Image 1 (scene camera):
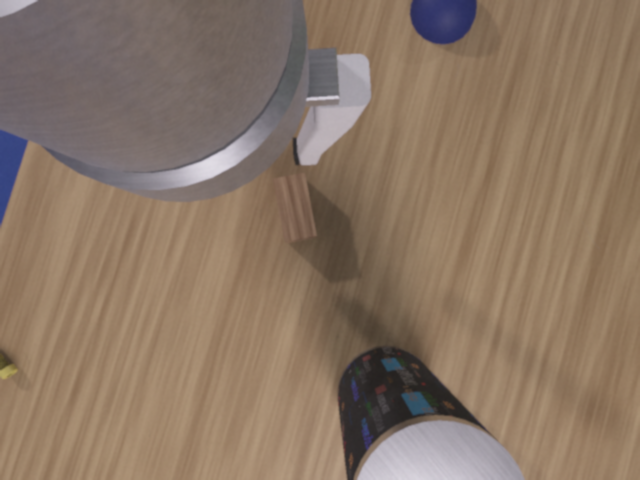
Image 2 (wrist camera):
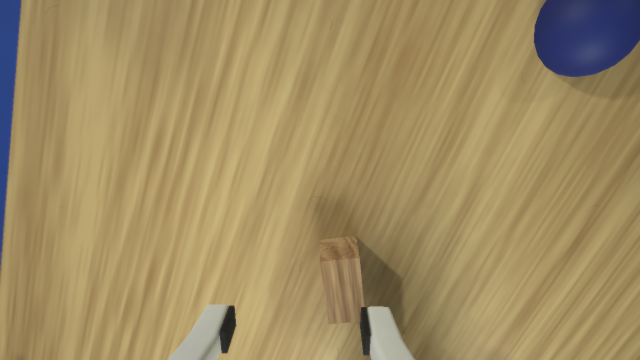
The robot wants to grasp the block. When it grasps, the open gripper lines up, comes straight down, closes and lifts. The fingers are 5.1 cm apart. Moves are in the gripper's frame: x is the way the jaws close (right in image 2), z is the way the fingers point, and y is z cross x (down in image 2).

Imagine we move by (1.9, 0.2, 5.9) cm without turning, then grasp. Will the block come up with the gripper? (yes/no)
yes

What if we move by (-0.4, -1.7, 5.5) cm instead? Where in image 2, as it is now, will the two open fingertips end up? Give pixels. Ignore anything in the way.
(248, 217) and (344, 218)

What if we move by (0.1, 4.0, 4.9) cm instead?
(262, 313) and (351, 314)
